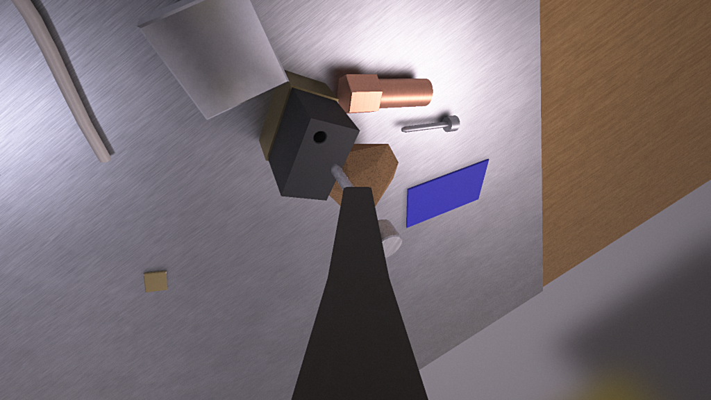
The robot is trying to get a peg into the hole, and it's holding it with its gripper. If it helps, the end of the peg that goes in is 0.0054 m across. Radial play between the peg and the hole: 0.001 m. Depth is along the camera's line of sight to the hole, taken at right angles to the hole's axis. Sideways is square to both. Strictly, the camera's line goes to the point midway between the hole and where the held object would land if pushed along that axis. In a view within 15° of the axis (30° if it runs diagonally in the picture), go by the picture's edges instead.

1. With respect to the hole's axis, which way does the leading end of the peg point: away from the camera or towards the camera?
towards
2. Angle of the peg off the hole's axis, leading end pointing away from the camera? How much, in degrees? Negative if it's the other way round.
-3
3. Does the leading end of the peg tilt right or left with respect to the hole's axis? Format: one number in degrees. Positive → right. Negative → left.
-2
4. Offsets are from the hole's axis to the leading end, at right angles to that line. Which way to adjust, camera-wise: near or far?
Near.
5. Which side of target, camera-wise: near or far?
Far.
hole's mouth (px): (320, 137)
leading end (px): (333, 166)
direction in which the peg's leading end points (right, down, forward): [-0.43, -0.65, 0.63]
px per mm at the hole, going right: 1.8
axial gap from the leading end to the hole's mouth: 21 mm
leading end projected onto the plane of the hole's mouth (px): (321, 144)
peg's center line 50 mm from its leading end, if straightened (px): (374, 235)
